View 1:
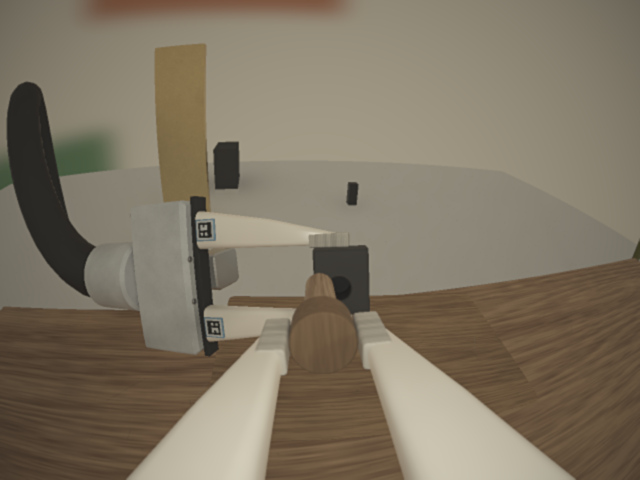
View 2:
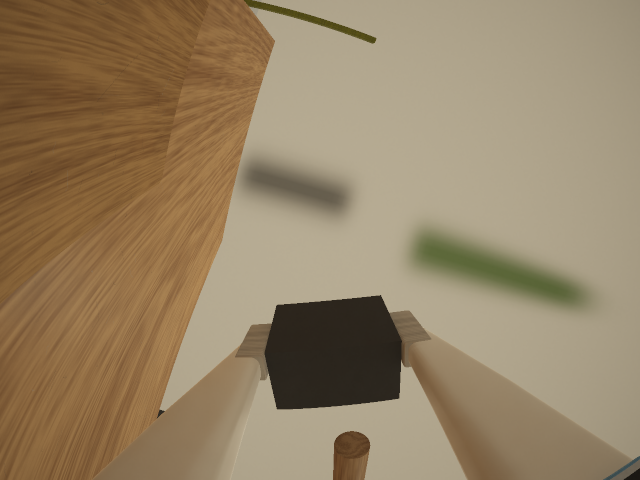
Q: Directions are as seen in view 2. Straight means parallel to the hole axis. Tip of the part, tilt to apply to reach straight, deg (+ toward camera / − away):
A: -4°

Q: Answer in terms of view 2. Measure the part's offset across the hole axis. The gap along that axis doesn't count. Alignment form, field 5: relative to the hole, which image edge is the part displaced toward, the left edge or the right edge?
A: Right edge

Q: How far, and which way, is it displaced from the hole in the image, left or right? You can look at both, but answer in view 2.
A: 8.4 mm right

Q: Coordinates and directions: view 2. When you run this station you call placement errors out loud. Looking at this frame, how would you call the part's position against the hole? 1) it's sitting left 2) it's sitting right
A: 2

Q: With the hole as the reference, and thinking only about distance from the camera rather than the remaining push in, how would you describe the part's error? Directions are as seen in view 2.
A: Closer to the camera than the target

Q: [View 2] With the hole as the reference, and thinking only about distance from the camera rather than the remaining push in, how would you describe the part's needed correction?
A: Further from the camera

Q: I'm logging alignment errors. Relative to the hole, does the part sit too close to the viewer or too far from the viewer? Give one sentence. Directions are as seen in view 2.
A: It sits too close to the viewer.

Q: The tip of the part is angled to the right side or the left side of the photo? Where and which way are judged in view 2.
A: It is angled to the right side.
